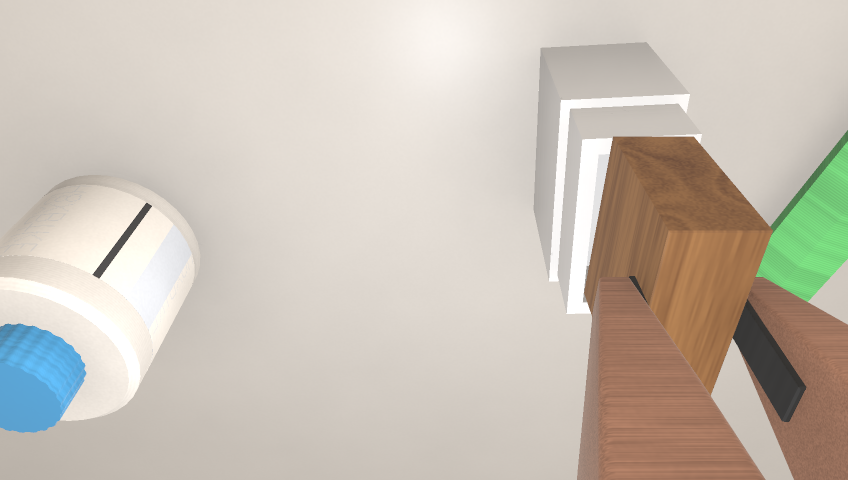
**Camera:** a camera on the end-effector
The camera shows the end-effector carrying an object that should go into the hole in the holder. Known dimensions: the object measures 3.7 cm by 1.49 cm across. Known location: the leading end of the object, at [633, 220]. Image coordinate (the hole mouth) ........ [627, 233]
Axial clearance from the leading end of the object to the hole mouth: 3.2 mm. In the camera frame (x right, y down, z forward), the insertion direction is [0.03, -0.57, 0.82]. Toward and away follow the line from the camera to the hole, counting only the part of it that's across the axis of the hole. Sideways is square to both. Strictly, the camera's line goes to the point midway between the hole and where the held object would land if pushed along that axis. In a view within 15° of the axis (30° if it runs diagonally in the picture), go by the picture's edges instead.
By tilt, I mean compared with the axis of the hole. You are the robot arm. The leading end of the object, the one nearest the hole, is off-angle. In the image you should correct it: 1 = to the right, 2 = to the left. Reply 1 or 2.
1

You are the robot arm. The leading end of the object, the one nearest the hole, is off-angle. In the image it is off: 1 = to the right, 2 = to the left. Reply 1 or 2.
2

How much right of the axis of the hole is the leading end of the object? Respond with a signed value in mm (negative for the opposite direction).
2.2

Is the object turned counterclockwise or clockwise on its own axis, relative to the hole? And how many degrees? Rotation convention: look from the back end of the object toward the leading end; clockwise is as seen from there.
Clockwise, 4°

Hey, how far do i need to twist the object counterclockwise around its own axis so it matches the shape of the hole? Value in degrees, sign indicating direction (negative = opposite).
4

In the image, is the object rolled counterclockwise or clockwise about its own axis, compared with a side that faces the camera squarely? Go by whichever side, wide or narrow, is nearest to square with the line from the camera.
Clockwise

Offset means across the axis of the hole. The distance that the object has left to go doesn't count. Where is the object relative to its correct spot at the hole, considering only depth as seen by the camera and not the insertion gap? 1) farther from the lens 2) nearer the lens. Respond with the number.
2

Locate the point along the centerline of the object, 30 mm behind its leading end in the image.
[685, 320]

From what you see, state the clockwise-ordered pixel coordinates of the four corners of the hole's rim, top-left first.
[598, 154], [680, 151], [651, 300], [582, 302]

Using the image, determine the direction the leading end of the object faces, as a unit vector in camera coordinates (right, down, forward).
[0.00, -0.56, 0.83]

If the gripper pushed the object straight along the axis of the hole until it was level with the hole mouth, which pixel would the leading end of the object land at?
[630, 211]

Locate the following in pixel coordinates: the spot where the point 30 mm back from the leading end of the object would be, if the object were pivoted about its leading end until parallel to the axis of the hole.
[679, 322]
